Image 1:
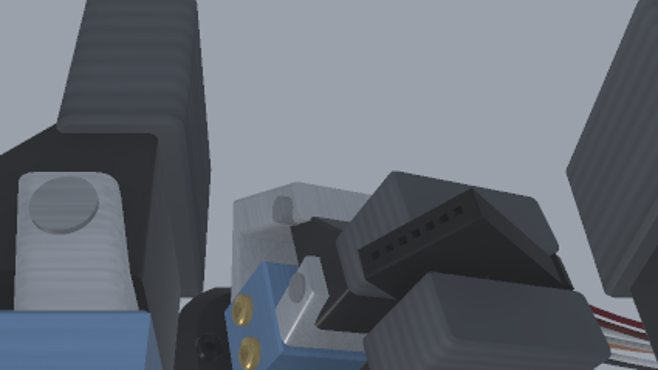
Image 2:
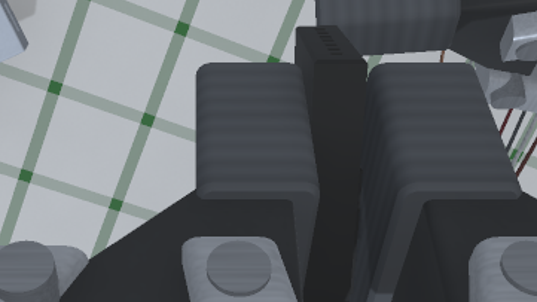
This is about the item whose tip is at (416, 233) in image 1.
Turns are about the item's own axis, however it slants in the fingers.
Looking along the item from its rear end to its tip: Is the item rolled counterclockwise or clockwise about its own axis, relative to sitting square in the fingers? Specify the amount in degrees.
counterclockwise, 2°
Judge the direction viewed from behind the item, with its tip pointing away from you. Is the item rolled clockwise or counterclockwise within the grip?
counterclockwise
